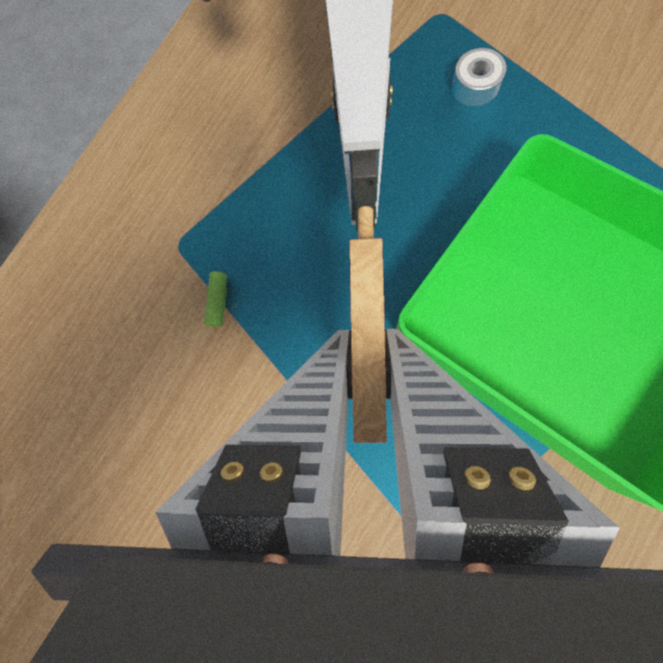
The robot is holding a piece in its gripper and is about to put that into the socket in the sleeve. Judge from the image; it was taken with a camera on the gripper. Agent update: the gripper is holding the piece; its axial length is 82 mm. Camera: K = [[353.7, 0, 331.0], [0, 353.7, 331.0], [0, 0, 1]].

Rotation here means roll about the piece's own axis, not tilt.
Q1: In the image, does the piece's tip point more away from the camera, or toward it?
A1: Away
